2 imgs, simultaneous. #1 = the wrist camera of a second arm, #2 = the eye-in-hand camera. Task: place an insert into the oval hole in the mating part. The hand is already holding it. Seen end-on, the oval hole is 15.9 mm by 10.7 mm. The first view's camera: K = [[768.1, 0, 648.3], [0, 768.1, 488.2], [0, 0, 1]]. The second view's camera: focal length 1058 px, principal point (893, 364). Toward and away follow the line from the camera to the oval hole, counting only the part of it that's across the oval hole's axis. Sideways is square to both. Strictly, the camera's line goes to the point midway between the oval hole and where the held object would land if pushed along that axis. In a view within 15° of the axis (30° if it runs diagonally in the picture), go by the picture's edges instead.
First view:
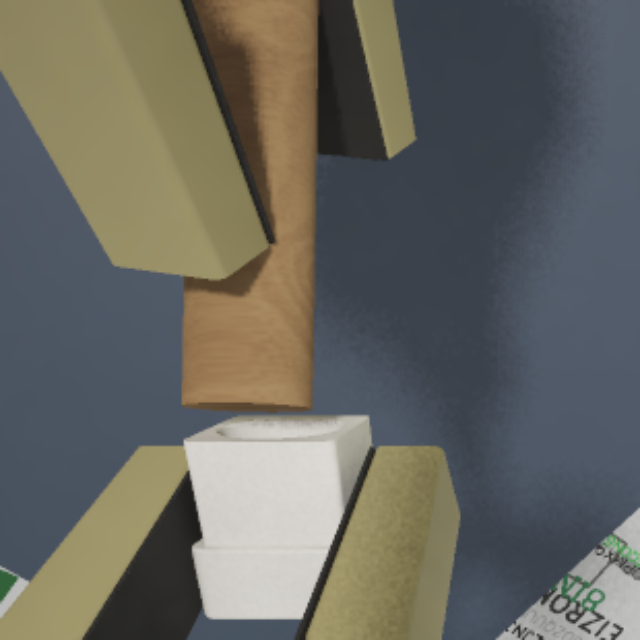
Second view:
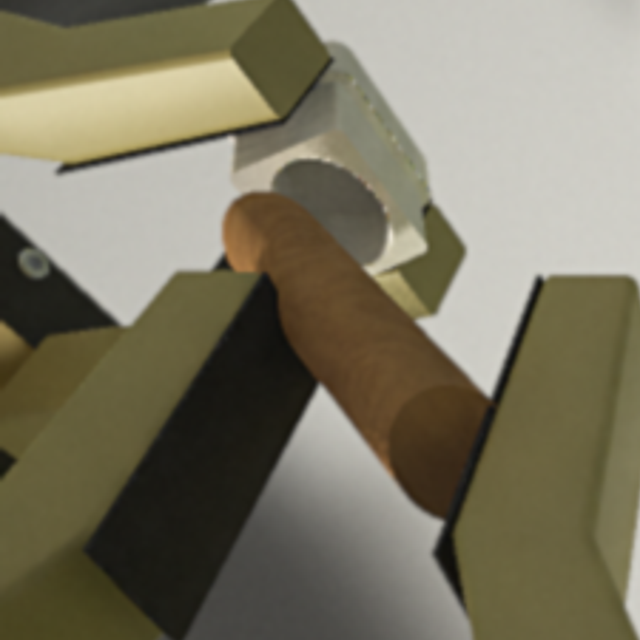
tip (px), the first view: (248, 407)
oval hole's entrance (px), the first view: (281, 427)
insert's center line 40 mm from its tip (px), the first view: (253, 84)
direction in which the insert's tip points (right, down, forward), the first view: [-0.01, 1.00, -0.01]
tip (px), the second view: (280, 250)
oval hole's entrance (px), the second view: (333, 215)
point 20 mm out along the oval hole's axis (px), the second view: (335, 305)
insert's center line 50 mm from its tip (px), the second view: (451, 448)
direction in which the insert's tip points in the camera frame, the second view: [-0.66, -0.42, 0.62]
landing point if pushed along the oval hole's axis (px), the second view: (281, 232)
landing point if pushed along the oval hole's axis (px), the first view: (253, 439)

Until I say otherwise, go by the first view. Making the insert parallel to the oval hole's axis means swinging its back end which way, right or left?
left

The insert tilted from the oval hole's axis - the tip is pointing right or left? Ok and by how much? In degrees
left, 9°

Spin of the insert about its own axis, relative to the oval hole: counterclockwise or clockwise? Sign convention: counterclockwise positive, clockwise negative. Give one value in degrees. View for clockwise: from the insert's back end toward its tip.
-6

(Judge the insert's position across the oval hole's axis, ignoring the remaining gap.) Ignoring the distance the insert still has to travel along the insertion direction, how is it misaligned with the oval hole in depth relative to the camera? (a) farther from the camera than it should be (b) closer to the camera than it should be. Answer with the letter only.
b

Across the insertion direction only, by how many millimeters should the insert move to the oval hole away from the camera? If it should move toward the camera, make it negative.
+5.2 mm

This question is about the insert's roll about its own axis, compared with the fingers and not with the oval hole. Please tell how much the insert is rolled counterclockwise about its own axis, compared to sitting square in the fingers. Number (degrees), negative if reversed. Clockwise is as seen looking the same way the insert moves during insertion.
13

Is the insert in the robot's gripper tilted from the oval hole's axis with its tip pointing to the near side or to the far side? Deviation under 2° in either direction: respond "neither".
near side

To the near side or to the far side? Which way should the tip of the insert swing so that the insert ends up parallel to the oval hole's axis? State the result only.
far side

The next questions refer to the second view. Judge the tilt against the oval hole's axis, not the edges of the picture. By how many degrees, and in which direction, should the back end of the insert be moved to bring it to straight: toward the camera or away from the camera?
11°, away from the camera

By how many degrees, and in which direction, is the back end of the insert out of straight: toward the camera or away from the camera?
11°, toward the camera

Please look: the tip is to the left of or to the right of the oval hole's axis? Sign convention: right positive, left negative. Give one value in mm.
-5.5
